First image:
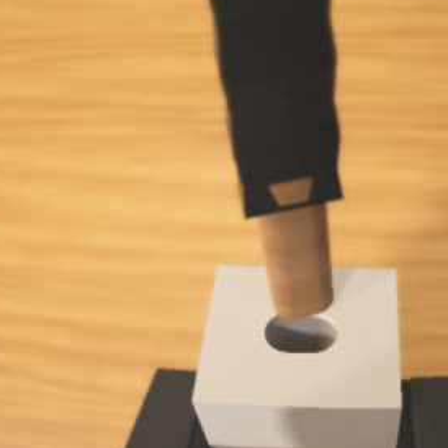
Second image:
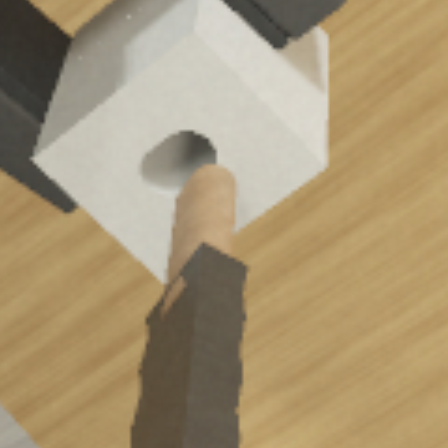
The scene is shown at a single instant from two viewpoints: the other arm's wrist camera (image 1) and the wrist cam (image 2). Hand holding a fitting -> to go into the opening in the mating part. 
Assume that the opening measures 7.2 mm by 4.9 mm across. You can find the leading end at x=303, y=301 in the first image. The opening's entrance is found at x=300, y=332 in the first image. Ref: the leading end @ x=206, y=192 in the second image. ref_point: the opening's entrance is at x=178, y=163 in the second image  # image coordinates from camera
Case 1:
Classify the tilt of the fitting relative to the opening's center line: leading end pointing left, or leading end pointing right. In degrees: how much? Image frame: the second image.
Left, 1°
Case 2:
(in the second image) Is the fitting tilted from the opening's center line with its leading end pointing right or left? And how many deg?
Left, 1°
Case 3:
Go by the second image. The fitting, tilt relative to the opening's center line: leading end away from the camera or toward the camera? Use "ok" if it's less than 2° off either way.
ok
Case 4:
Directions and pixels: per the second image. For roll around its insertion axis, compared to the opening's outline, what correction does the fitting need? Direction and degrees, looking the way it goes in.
Clockwise 16°
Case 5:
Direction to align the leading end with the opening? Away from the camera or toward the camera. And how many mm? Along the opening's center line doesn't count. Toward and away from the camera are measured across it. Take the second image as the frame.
Toward, 2.3 mm
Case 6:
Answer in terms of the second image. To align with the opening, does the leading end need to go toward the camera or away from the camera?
Toward
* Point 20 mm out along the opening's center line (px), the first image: x=287, y=178
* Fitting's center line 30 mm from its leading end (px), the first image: x=272, y=36
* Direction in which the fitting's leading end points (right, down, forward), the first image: [0.03, 0.79, 0.61]
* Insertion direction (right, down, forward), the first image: [0.00, 0.79, 0.61]
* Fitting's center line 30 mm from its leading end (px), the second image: x=185, y=415
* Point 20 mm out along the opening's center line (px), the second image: x=154, y=302
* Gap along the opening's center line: 0.2 mm
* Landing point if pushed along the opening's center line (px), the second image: x=206, y=191
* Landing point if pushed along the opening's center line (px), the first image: x=303, y=303
